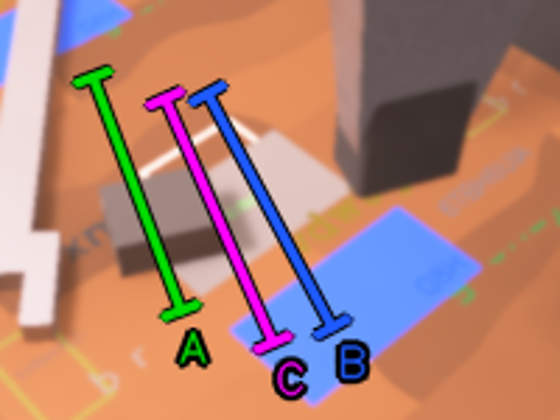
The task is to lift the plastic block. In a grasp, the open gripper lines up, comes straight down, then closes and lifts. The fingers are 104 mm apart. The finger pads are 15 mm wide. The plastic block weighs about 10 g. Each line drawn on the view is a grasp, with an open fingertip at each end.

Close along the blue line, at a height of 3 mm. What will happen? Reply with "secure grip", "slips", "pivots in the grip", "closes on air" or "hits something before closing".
closes on air
